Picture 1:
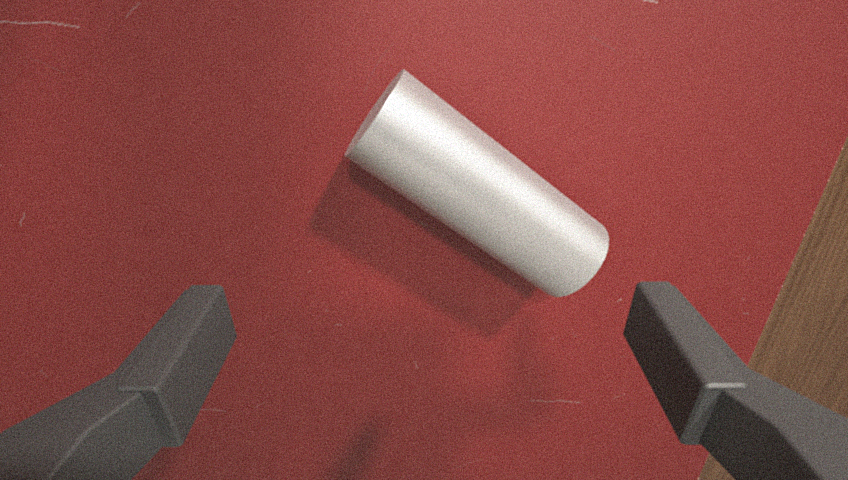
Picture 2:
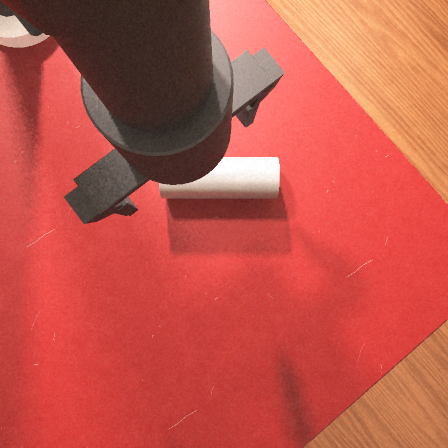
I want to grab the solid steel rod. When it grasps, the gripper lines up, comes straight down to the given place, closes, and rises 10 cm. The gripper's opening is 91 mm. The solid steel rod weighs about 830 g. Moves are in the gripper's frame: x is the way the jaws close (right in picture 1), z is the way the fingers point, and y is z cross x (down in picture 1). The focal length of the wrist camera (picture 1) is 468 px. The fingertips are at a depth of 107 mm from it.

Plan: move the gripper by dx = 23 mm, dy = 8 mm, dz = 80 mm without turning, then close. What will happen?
It slips out of the fingers as they lift.

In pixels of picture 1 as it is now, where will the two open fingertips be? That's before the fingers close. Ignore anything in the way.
[370, 193] and [607, 190]
